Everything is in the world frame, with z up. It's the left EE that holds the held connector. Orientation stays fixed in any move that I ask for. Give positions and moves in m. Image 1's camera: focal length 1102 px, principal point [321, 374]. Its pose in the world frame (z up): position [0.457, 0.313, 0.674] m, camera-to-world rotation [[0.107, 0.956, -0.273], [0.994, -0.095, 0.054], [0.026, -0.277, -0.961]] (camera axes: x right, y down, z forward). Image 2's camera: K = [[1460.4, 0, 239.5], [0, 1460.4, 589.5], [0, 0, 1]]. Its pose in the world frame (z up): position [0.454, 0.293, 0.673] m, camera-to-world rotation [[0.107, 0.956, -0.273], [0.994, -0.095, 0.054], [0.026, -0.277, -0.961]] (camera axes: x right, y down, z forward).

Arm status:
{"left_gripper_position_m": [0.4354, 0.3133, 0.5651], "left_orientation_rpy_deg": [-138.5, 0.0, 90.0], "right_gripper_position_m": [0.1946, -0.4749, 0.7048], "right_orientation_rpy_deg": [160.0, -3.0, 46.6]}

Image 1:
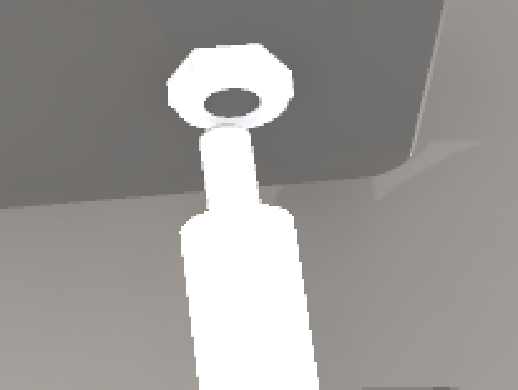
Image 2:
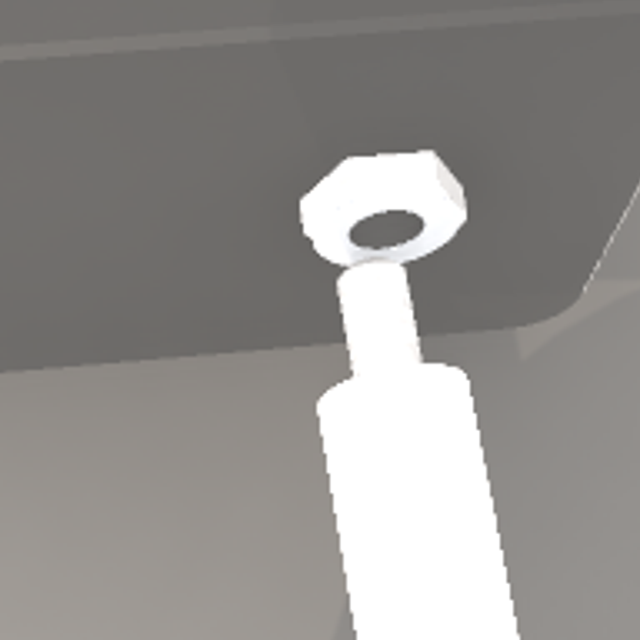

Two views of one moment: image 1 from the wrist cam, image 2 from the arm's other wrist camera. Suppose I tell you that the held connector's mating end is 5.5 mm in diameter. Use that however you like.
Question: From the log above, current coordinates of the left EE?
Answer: [0.4354, 0.3133, 0.5651]

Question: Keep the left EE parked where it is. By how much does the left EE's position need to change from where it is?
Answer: [0.0000, 0.0000, 0.0000]

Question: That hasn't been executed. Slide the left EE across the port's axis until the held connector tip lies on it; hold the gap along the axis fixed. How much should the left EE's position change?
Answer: [0.0000, 0.0012, 0.0034]
